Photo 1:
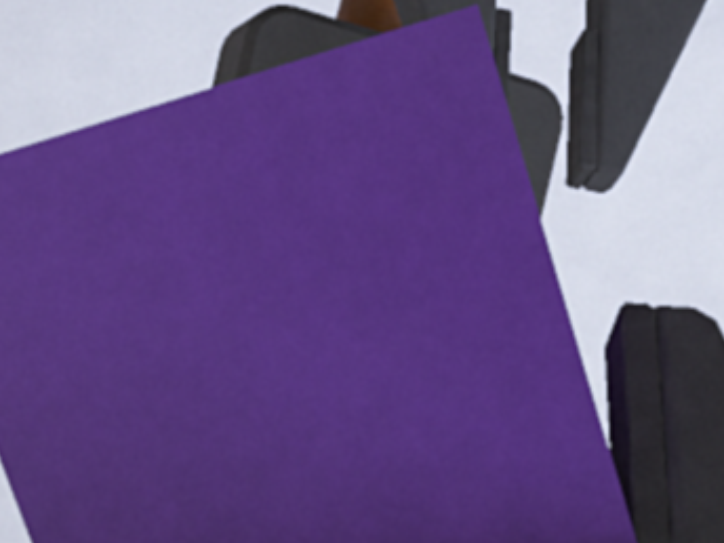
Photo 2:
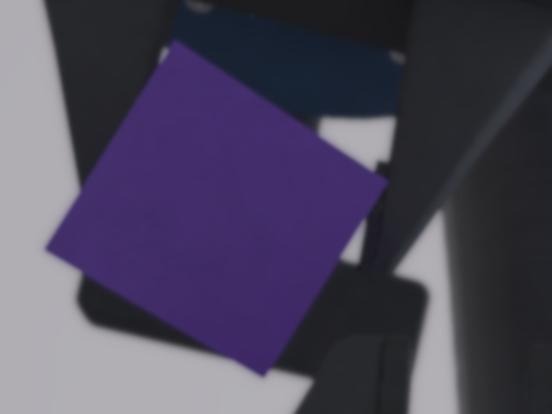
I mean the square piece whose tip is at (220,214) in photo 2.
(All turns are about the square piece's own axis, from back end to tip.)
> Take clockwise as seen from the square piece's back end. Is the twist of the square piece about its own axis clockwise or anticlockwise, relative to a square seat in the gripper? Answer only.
anticlockwise
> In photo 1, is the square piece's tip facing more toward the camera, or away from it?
away
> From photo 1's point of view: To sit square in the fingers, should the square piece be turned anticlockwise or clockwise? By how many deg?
21° clockwise
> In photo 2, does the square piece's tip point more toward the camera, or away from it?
toward
